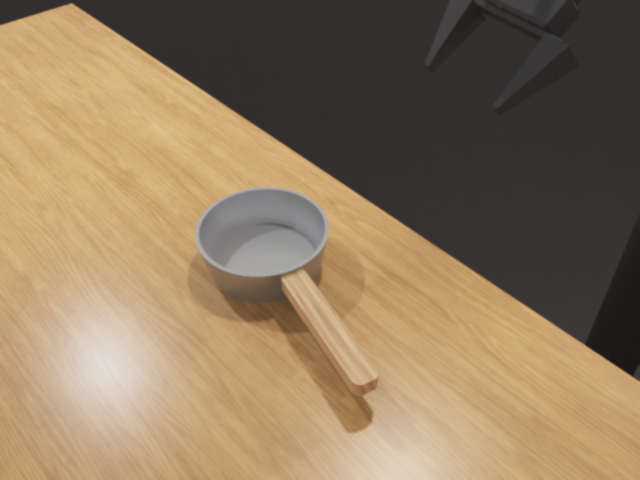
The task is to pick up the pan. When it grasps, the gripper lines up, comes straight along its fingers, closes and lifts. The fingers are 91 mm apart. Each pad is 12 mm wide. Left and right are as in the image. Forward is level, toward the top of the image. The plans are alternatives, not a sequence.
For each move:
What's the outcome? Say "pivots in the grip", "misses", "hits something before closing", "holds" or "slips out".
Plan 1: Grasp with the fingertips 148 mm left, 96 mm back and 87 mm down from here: slips out
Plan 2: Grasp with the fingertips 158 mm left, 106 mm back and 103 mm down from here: hits something before closing
